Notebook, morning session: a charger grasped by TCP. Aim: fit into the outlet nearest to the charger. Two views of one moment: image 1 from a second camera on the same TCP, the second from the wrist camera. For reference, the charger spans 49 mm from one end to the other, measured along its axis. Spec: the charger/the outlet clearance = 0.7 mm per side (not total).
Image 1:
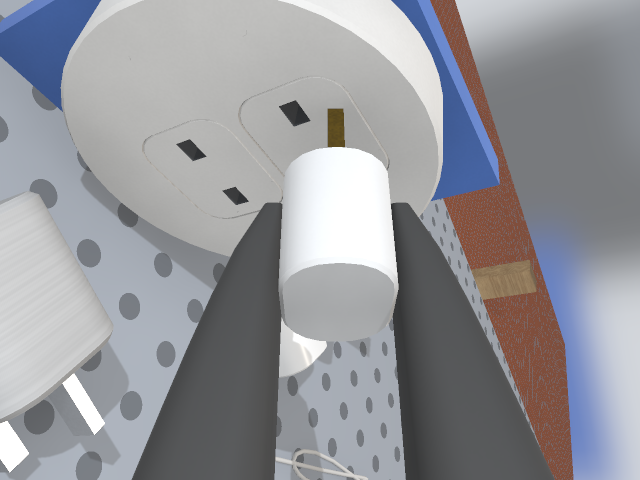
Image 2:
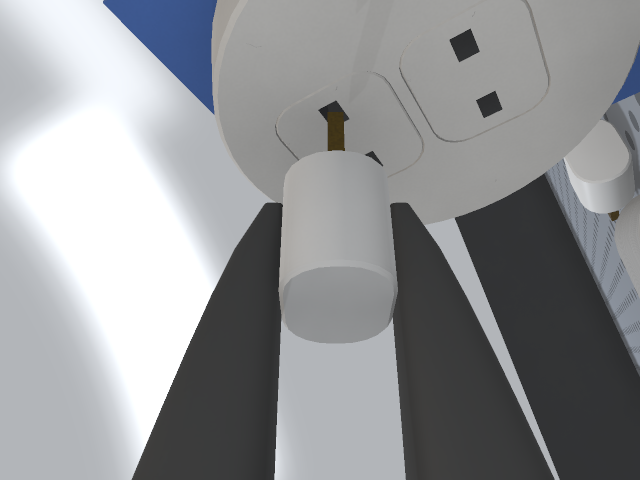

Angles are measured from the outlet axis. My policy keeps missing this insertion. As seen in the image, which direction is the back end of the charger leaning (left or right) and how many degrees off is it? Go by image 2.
Left, 7 degrees

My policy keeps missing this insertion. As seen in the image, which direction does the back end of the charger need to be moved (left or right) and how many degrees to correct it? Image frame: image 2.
Right, 7 degrees

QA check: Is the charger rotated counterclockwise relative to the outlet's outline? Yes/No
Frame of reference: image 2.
No

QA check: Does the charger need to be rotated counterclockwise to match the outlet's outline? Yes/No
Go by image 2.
Yes

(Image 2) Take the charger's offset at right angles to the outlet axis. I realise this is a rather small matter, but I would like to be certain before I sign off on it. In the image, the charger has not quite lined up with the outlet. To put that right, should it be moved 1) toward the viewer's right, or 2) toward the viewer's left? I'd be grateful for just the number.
1
